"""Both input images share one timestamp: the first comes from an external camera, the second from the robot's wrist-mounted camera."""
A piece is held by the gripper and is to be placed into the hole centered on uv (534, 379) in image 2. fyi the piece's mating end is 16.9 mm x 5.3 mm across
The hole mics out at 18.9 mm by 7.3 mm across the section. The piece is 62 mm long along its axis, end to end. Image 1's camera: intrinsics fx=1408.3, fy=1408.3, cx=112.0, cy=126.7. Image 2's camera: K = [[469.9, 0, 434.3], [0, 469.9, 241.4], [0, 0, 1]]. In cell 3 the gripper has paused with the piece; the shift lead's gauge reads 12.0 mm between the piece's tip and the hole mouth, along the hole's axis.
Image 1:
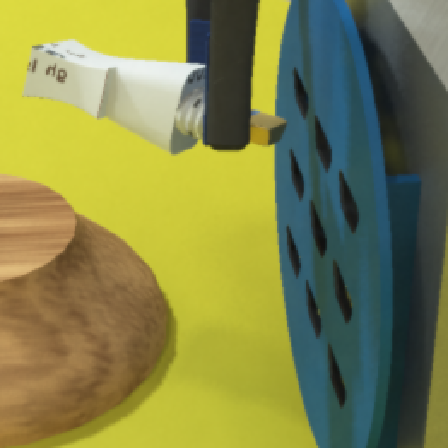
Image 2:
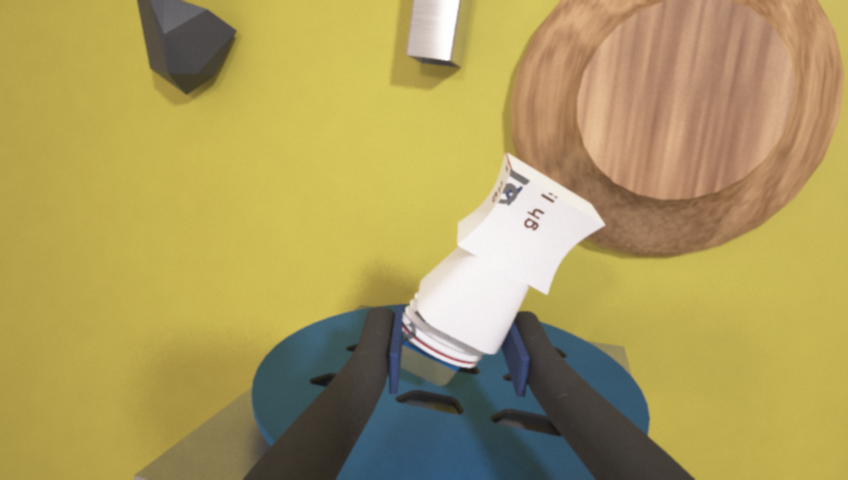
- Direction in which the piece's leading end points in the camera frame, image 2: [-0.51, 0.76, 0.40]
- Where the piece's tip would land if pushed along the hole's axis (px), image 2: [415, 408]
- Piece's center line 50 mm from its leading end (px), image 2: [522, 229]
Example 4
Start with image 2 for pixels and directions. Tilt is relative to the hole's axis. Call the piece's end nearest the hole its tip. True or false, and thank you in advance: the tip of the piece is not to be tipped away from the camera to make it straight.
True
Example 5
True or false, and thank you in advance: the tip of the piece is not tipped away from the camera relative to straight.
False
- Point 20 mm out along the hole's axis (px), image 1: [223, 181]
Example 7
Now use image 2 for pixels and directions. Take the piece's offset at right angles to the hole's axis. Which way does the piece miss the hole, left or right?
left
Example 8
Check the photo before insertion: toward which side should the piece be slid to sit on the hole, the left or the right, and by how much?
The right, 34.9 mm
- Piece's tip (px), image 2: [417, 369]
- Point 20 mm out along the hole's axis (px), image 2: [541, 321]
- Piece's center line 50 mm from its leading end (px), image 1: [91, 79]
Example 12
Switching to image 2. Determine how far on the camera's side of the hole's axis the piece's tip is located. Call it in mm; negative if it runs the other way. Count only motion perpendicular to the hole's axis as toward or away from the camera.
25.5
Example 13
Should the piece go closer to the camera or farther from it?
Farther
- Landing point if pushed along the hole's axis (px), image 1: [326, 131]
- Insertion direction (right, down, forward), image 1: [1.00, -0.05, 0.06]
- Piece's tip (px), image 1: [276, 134]
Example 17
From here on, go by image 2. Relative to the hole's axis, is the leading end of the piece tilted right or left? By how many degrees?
Left, 29 degrees
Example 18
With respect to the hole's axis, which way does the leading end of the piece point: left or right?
Left
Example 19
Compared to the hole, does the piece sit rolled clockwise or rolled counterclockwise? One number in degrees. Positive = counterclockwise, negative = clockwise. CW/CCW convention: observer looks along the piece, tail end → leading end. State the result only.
17
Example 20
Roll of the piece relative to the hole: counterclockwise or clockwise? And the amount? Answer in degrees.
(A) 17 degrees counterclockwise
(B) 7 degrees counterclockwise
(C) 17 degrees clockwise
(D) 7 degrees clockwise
A
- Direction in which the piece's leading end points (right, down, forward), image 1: [0.90, 0.27, -0.35]
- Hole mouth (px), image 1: [296, 177]
